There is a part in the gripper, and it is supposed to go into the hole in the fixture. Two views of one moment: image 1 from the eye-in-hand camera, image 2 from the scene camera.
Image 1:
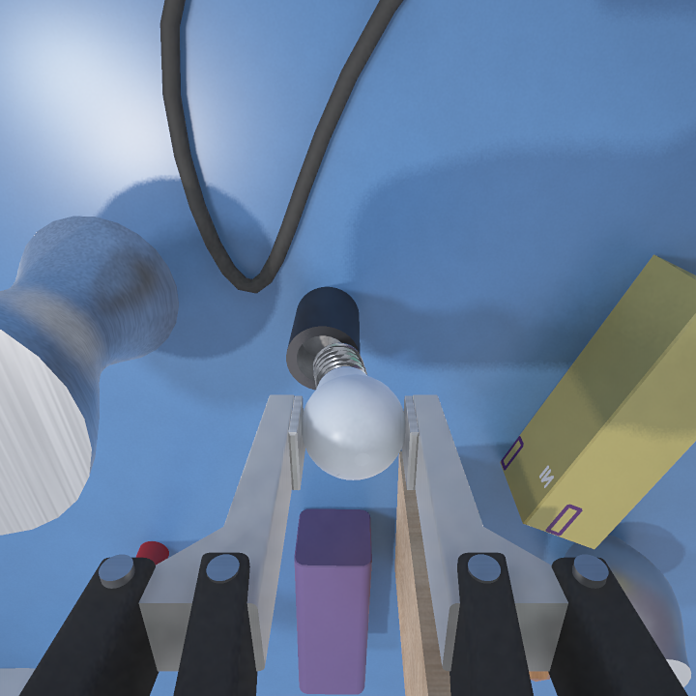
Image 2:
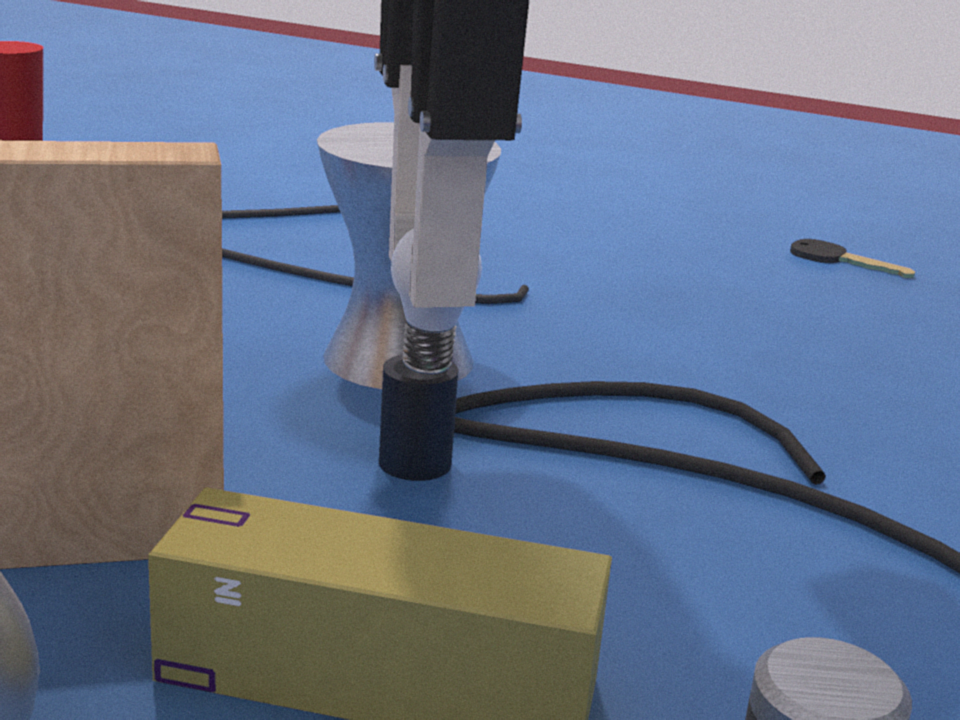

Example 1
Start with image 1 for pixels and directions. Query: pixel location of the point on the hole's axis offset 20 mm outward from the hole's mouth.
(319, 398)
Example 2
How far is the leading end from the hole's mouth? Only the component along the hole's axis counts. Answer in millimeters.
3.8 mm
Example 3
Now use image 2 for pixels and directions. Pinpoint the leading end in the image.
(426, 361)
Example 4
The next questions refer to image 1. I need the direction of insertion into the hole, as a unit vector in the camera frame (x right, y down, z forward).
[0.00, -0.45, 0.89]
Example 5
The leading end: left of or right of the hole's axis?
right
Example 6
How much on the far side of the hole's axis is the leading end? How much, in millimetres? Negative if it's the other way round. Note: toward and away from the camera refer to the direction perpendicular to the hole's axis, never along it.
-1.1
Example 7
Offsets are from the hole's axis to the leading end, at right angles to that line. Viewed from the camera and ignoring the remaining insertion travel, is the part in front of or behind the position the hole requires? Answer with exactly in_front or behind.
in_front
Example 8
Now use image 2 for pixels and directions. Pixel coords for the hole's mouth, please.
(420, 368)
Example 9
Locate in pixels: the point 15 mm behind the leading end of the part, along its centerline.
(431, 314)
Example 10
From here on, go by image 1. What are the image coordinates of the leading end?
(337, 364)
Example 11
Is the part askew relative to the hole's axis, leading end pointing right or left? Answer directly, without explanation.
left
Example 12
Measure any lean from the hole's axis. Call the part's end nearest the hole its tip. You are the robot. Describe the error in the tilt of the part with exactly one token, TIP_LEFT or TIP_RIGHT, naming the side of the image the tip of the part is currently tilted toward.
TIP_LEFT
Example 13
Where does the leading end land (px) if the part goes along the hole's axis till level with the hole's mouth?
(337, 357)
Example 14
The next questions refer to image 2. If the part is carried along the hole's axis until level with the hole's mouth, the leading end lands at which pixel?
(426, 374)
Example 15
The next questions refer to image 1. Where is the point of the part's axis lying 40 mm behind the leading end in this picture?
(361, 456)
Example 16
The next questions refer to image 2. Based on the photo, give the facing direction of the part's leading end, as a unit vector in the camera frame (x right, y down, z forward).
[-0.10, 0.84, 0.53]
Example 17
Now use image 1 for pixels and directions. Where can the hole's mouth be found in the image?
(323, 359)
